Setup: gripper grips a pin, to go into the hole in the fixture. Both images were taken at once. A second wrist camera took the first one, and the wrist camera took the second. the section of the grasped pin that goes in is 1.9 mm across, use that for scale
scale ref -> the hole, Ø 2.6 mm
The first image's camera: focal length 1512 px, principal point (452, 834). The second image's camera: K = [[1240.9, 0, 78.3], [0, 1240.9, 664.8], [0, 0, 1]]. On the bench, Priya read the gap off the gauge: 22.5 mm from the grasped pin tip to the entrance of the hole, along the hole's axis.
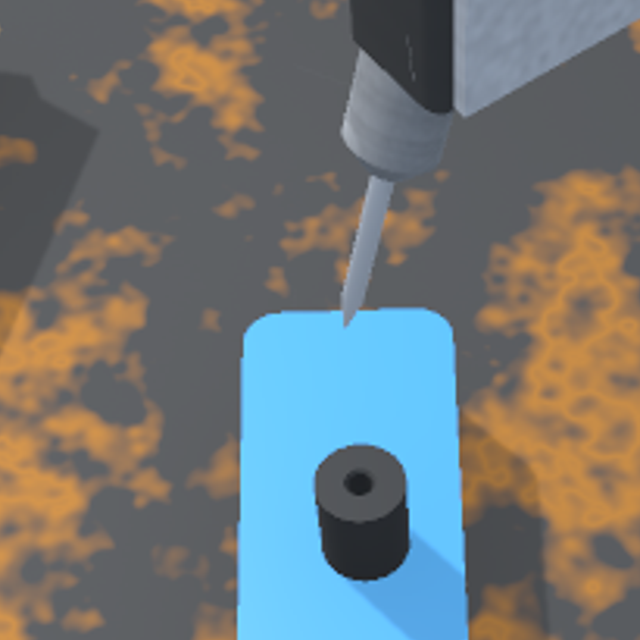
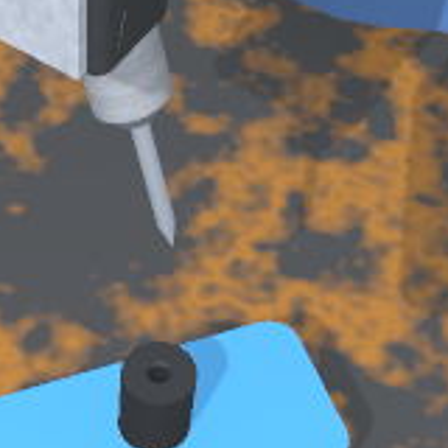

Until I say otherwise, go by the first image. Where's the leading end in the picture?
(345, 327)
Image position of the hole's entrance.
(360, 482)
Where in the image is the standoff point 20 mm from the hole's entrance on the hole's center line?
(347, 346)
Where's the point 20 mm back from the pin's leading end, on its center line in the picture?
(399, 113)
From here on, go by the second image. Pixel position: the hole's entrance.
(159, 372)
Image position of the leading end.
(172, 244)
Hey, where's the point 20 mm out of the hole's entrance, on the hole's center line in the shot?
(170, 261)
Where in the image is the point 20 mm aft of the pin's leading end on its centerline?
(125, 73)
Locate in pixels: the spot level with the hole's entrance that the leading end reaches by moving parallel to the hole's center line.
(159, 372)
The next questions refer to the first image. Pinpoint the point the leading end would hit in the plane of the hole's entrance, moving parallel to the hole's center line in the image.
(359, 482)
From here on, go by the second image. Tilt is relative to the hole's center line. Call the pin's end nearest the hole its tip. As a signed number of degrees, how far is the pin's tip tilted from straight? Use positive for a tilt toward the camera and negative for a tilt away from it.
+10°
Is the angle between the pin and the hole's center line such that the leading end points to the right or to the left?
Right
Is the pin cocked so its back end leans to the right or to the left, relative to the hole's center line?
Left
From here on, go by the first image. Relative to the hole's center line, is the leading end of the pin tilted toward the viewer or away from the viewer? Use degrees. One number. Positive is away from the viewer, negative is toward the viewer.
-11
